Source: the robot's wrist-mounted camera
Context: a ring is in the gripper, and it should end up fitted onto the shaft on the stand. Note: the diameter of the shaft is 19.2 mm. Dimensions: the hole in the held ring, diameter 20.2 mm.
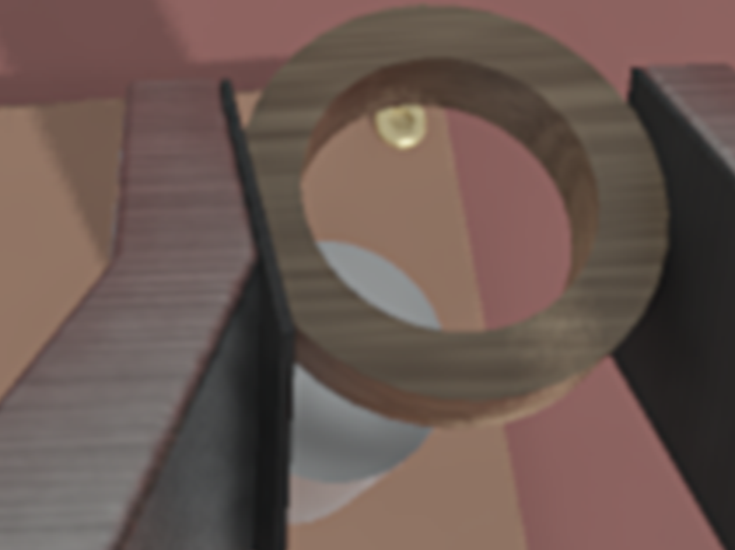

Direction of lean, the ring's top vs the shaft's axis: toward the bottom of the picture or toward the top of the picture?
up
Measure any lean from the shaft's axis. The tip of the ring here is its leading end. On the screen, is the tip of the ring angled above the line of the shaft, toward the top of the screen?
No
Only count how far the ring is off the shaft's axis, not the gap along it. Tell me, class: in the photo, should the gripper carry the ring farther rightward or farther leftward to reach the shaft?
It should carry it farther leftward.
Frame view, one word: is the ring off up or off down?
up
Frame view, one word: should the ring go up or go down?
down
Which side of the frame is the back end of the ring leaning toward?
Left
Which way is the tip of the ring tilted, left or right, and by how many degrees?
Right, 3.5 degrees
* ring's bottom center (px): (431, 229)
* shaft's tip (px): (328, 357)
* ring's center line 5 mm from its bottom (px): (441, 204)
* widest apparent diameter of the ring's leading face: 409 px
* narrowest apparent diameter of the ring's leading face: 363 px
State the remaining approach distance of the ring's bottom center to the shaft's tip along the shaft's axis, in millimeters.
Unclear from nearly end-on: about 4 to 17 mm. A look from the side would help.
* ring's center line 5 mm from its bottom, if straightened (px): (446, 208)
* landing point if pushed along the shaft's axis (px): (397, 274)
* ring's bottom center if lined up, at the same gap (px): (354, 321)
